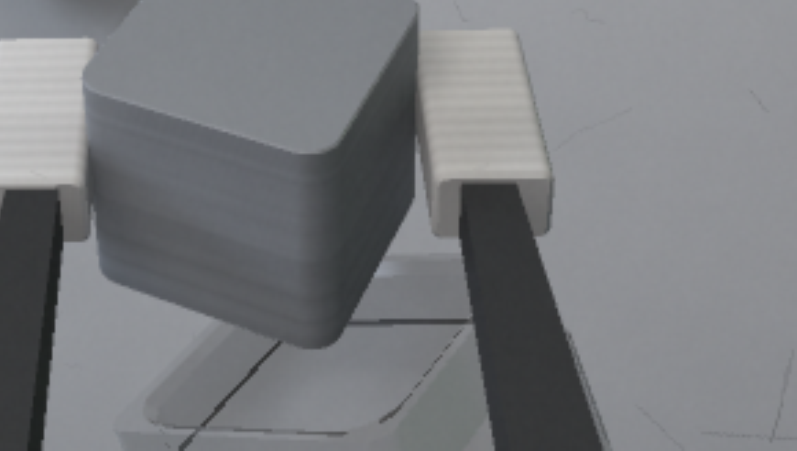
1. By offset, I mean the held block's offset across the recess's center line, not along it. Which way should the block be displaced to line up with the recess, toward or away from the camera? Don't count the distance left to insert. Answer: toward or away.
toward
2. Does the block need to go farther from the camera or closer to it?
Closer to the camera, by 3.0 mm.
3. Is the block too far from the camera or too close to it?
Too far from the camera, by 3.0 mm.
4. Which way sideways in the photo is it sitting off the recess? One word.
left
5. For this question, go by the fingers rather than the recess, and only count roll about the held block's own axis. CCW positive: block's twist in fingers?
-25°
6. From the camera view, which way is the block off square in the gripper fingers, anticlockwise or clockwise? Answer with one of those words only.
clockwise
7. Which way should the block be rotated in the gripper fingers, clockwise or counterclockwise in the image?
Counterclockwise
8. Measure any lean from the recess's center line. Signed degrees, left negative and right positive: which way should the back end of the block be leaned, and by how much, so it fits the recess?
-14°
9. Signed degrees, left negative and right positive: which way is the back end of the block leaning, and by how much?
+14°
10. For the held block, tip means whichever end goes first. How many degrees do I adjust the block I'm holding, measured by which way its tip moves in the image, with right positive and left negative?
14°
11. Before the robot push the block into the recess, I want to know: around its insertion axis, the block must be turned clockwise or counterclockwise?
Clockwise
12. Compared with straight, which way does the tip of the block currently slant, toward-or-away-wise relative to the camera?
Away from the camera
